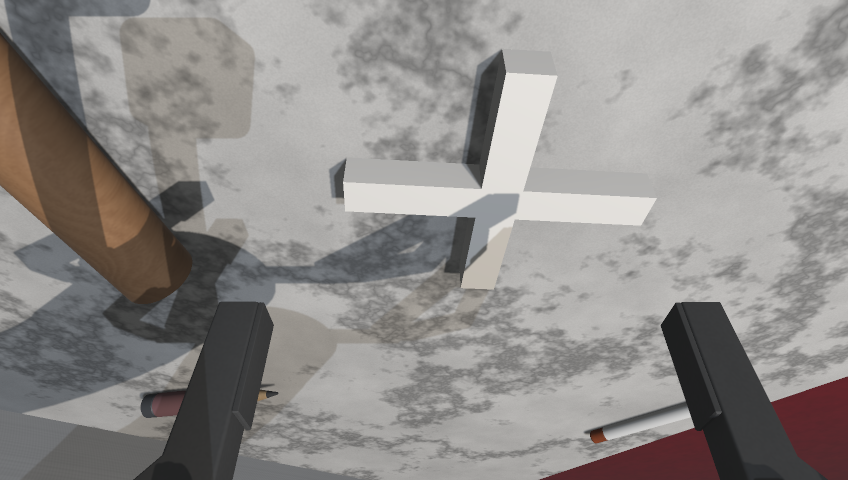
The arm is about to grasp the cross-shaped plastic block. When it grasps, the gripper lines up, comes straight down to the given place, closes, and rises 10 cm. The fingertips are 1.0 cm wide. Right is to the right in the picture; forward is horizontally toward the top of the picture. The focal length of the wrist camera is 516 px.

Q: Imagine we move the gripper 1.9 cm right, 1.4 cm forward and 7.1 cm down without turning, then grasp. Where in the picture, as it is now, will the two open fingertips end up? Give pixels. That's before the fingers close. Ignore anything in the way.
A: (365, 94) and (676, 94)

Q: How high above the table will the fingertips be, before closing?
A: 0.9 cm

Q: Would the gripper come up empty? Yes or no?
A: No
